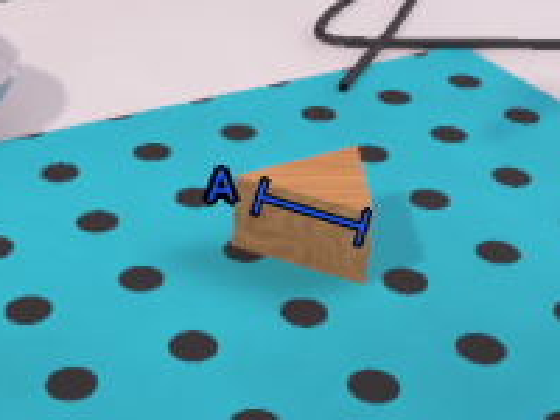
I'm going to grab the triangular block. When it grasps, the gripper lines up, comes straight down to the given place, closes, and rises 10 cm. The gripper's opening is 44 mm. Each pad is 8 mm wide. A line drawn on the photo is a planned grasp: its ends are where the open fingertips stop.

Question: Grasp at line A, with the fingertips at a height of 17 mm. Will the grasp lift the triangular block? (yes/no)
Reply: no
